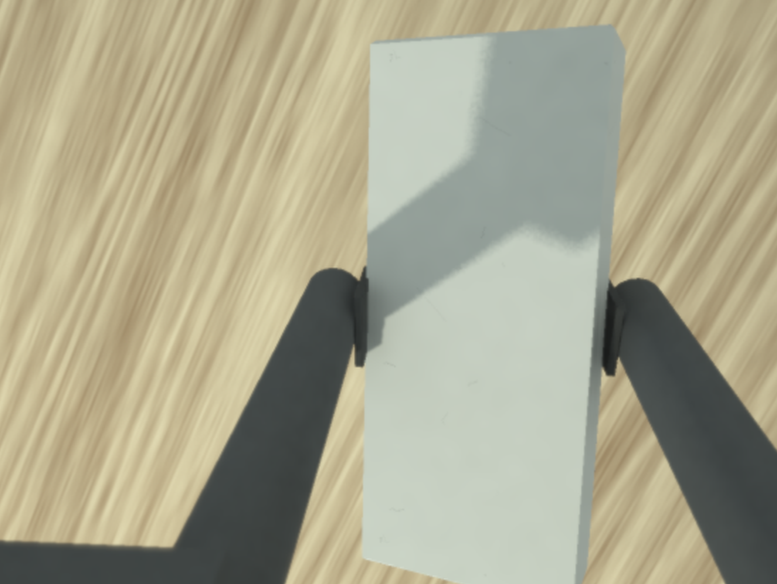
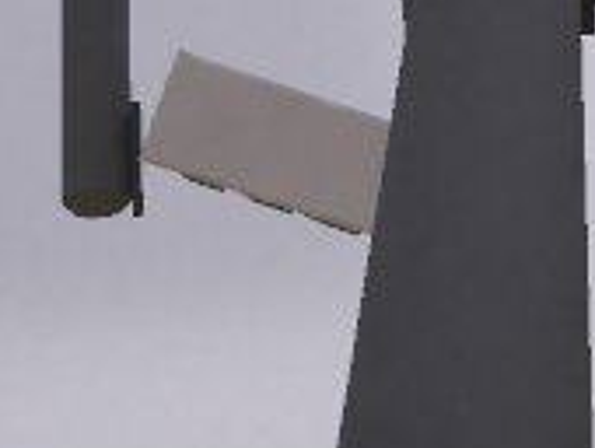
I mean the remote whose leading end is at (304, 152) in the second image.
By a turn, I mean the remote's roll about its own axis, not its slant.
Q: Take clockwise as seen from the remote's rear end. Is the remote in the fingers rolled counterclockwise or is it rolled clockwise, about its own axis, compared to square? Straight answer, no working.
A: Counterclockwise
